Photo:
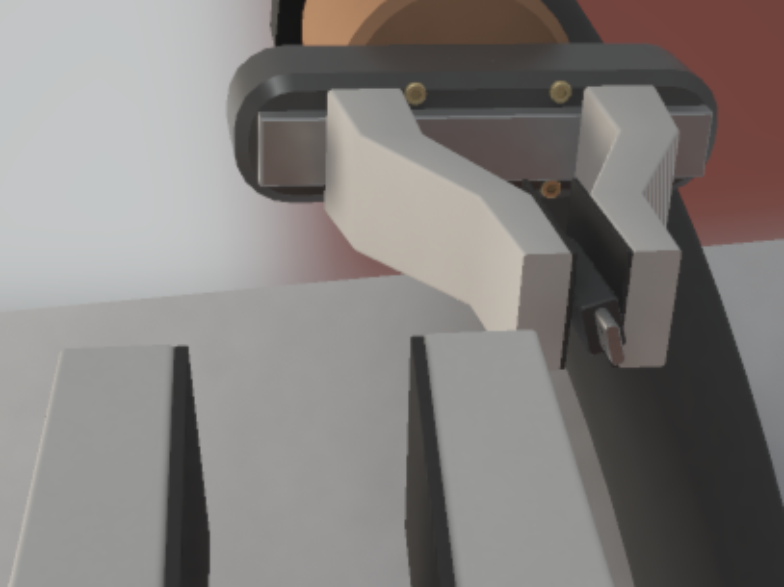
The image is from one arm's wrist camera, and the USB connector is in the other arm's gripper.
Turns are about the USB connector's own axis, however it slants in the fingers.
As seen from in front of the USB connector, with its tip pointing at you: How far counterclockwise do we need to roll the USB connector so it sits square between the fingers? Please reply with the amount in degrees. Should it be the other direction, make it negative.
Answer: -17
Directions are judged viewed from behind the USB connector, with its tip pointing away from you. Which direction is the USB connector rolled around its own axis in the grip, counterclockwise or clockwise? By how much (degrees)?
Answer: clockwise, 17°
